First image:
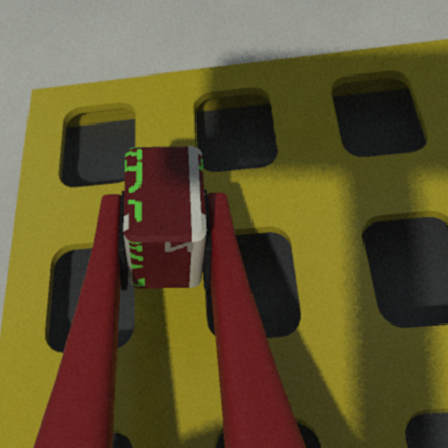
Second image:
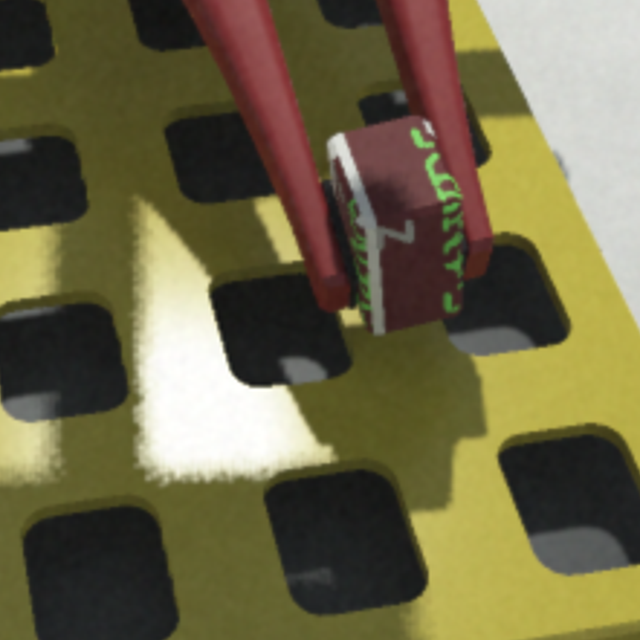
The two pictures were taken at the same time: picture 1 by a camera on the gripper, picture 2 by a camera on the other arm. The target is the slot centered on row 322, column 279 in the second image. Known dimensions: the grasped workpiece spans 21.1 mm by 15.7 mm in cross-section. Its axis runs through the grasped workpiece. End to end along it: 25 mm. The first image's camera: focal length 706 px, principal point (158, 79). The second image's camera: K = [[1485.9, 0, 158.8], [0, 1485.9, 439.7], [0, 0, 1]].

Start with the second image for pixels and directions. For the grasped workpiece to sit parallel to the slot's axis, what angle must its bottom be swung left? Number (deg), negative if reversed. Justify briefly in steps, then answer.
Bottom at (399, 282)
20 mm back along its center line: (394, 192)
If it were straight, that would be at (415, 192)
The difference has a component of 21.5 px left
At about 6.7 px/mm, that's 21.5 / 6.7 = 3.2 mm
Its tail end leans asin(3.2 / 20) = 9° that way, so its bottom points right
Final answer: 9

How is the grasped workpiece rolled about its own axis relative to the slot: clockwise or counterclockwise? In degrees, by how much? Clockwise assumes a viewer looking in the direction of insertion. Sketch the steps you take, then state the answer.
Across its bottom, its midline runs from (357, 292) to (441, 272)
Matched to the slot, that would run from (357, 292) to (440, 271)
So it's rolled about 0°
Final answer: 0 deg
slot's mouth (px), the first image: (249, 280)
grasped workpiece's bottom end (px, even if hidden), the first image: (164, 243)
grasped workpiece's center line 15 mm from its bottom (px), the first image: (164, 213)
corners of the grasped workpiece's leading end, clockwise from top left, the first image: (134, 205), (193, 204), (197, 284), (133, 285)
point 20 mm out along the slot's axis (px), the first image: (243, 241)
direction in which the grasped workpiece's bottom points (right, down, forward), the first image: [0.01, 0.60, 0.80]
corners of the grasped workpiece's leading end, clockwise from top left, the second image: (342, 251), (424, 231), (458, 314), (372, 335)
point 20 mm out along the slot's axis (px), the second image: (287, 239)
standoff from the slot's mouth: 11.9 mm
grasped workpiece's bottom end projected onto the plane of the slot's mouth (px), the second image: (390, 330)
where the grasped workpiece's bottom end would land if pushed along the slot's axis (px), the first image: (172, 266)
